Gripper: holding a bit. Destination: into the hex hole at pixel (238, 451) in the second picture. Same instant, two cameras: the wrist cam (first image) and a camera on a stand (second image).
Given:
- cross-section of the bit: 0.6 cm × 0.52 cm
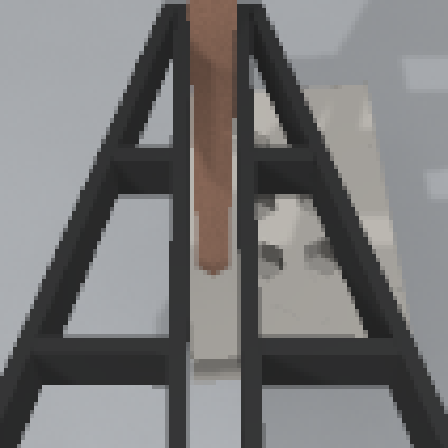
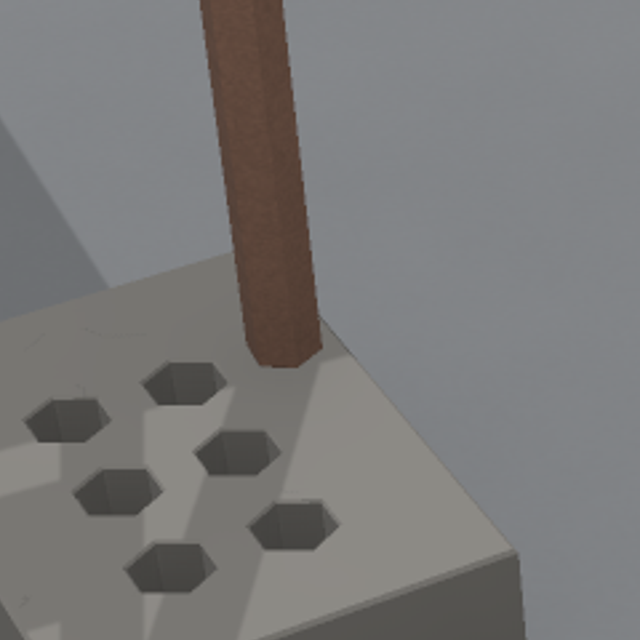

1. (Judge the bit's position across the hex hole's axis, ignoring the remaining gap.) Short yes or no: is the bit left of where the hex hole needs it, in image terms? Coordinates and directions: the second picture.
No
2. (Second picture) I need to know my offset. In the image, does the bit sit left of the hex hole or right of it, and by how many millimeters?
Right of it, 4.6 mm
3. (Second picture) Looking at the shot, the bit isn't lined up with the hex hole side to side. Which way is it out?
Right
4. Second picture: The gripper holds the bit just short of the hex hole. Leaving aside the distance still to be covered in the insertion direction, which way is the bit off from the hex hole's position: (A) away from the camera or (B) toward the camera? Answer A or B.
A
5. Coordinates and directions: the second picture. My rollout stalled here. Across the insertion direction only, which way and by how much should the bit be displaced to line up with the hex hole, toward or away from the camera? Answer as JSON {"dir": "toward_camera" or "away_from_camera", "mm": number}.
{"dir": "toward_camera", "mm": 12.0}
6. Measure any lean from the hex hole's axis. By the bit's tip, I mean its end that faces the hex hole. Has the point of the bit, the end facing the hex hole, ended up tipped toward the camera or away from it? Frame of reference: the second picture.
Away from it
